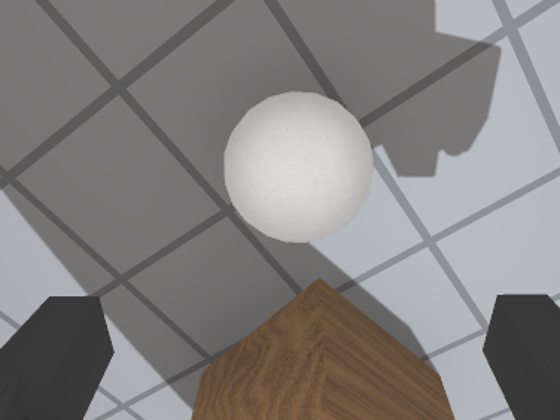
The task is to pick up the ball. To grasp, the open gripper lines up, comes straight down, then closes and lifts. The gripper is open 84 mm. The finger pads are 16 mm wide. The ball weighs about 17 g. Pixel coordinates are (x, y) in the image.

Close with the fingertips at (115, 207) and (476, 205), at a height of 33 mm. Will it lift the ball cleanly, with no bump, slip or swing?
No
